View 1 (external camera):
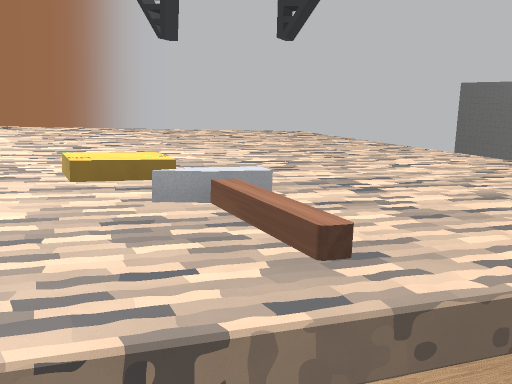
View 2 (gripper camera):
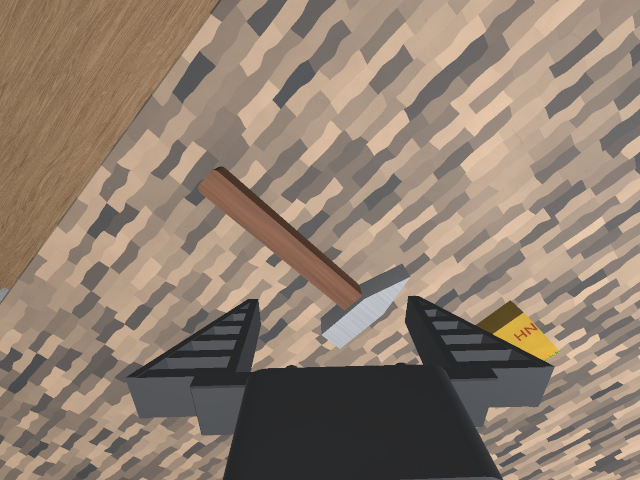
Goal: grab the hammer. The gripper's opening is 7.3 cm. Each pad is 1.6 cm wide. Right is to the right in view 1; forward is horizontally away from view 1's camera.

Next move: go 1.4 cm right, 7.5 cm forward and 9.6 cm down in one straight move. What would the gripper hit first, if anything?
The hammer
